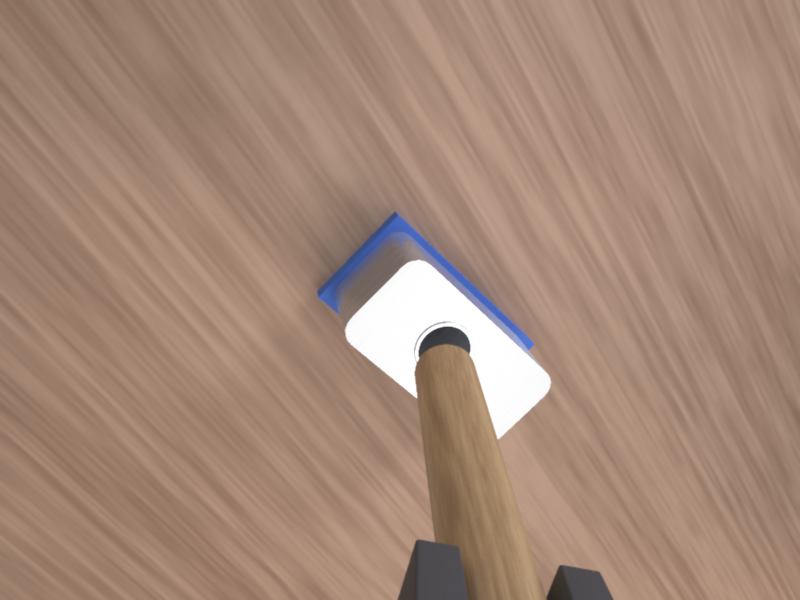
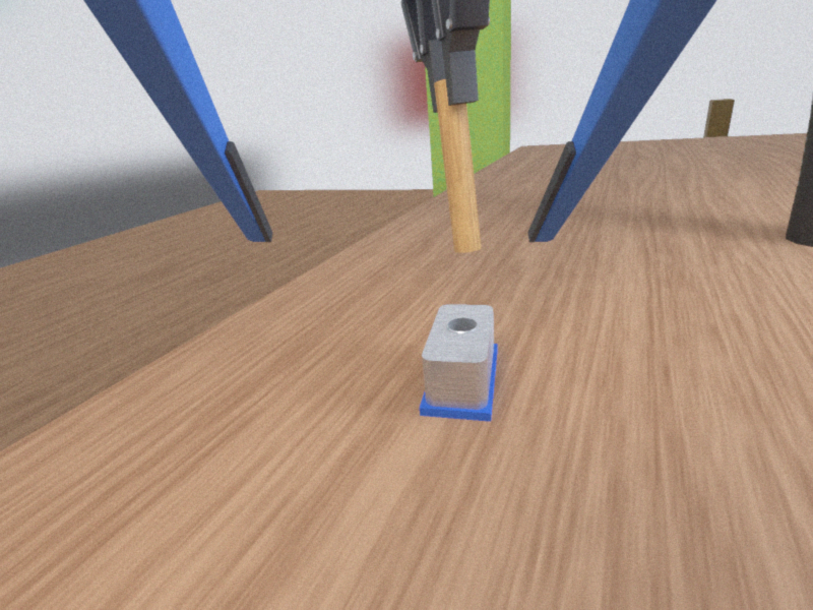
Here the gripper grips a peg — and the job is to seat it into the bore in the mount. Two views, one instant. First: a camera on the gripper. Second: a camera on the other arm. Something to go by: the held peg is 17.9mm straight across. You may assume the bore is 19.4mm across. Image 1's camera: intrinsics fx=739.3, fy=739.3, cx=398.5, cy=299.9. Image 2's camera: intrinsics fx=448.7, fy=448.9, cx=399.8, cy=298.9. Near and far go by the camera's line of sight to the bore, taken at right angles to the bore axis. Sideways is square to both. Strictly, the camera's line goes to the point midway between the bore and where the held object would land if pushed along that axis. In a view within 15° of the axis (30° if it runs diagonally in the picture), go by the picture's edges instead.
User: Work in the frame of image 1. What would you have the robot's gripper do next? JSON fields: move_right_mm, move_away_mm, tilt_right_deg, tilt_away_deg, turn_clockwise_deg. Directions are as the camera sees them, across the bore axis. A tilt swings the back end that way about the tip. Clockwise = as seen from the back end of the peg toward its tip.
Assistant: {"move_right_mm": 3.2, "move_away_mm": 19.8, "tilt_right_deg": 7, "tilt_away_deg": 5, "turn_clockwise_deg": 0}
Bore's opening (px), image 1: (444, 350)
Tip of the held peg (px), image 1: (445, 372)
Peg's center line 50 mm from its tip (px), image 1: (466, 473)
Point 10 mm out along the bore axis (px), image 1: (451, 363)
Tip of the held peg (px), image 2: (467, 249)
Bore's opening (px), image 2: (462, 324)
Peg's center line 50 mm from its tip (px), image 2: (459, 172)
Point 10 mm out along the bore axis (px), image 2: (461, 310)
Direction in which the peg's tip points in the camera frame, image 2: [0.15, 0.95, 0.27]
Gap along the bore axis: 45.5 mm
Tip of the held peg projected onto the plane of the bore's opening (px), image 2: (469, 311)
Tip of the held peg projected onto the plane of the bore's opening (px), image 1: (412, 311)

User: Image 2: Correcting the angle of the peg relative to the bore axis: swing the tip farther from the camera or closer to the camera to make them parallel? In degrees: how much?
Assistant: Farther, 8°

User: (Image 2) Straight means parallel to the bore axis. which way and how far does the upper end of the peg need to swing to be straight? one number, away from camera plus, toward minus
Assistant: -8°
